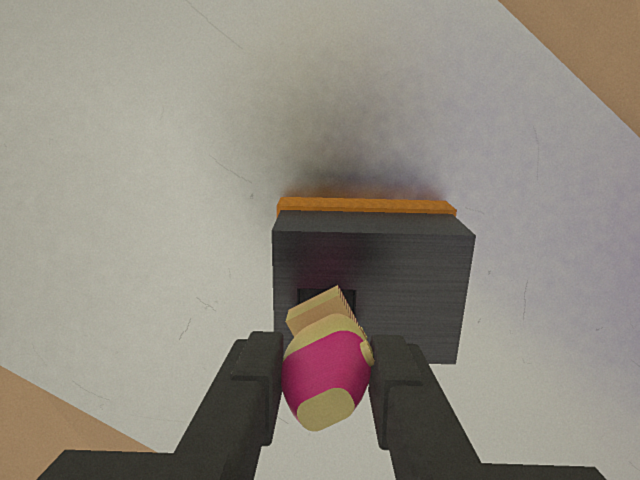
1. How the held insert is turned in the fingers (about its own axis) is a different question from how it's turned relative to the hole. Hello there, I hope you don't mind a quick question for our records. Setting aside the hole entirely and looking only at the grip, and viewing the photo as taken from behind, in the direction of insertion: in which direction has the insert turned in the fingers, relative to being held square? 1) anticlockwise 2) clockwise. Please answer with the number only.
1
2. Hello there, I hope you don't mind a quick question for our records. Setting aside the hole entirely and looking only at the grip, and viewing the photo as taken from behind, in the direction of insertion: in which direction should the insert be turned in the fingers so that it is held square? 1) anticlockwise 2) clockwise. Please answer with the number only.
2
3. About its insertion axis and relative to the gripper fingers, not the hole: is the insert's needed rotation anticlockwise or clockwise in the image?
clockwise
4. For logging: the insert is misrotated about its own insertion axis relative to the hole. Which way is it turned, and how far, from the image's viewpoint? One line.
counterclockwise 29 degrees
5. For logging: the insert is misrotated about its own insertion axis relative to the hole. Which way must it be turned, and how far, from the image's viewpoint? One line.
clockwise 29 degrees
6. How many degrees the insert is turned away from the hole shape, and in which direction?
29° counterclockwise
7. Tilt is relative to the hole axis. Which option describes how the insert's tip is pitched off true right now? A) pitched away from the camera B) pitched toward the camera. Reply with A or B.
A
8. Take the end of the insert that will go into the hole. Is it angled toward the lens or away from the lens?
Away from the lens
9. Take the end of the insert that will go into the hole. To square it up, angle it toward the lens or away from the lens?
Toward the lens
